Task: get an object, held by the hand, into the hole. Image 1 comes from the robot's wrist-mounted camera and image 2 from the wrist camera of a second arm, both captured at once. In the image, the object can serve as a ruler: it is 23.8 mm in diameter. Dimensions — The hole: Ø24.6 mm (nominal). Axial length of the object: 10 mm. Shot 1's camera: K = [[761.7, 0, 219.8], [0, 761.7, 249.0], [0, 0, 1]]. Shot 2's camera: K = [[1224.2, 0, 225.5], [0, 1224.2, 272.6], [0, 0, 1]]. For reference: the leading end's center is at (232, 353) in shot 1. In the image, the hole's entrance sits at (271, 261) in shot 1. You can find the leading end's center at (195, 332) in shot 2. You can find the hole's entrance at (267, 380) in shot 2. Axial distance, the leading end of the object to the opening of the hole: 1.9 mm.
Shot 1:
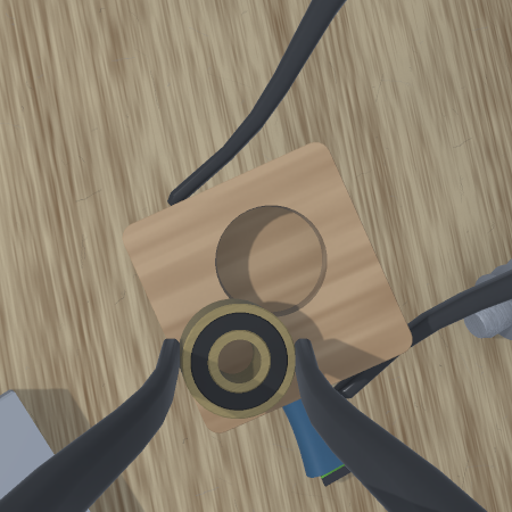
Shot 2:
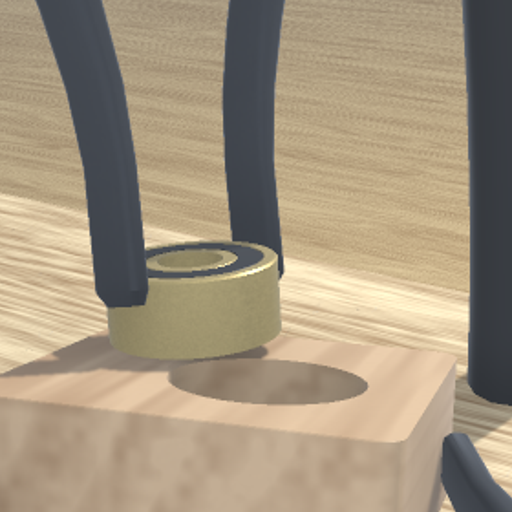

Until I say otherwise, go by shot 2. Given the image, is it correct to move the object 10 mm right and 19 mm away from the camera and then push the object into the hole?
Not yet. That move goes the wrong way. Swing the object's rear end 6° right and 6° away from the camera, pivoting on its leading end. Move the object 10 mm right and 19 mm towards the camera. Then push it straight in.
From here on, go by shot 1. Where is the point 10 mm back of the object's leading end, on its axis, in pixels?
(239, 361)
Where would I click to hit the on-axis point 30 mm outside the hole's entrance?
(278, 268)
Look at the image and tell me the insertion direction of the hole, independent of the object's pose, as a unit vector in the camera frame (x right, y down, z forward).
[0.02, -0.03, 1.00]
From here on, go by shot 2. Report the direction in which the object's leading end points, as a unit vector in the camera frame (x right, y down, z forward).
[0.06, 0.97, 0.24]
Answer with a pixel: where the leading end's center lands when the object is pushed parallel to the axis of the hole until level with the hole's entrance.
(195, 345)
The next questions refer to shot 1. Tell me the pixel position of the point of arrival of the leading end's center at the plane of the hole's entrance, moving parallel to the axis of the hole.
(232, 351)
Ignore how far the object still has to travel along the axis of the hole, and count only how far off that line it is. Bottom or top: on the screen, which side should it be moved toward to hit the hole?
top
